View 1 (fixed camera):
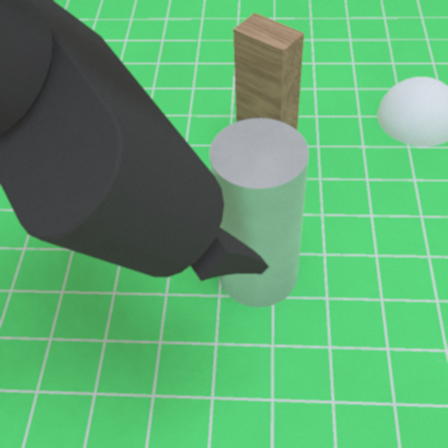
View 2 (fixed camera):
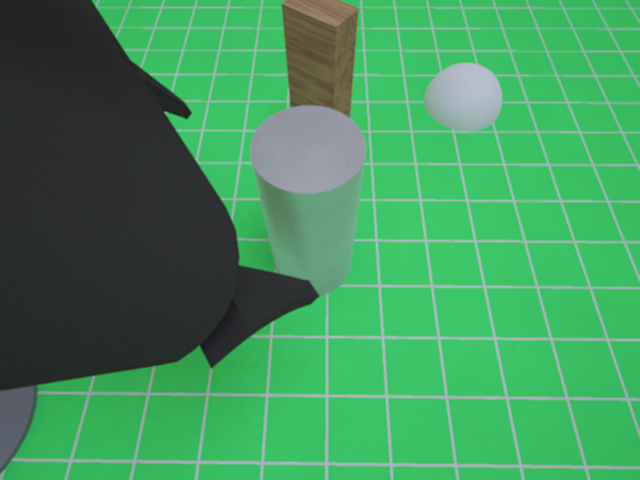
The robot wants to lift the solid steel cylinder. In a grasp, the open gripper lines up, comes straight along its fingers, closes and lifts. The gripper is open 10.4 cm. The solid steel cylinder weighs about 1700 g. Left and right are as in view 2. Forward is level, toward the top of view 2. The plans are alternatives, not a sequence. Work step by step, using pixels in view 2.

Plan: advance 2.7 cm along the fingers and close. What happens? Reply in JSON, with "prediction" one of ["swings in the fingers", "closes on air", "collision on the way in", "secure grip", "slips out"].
Open fingertips: (228, 136) and (337, 286)
Their height above the table: 8.1 cm
Way in: clear.
The fingers overlap it by 1.5 cm from their tips.
They meet a corner or a slope.
That's too steep for friction to hold.
Answer: {"prediction": "slips out"}

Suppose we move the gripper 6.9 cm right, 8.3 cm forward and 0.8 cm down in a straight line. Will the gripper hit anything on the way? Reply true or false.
Path of the gripper's tip: (240, 189) to (385, 75)
Height above the table: 10.3 cm to 9.5 cm
After 8.7 cm, a finger hits the tall block at (303, 29).
Answer: true
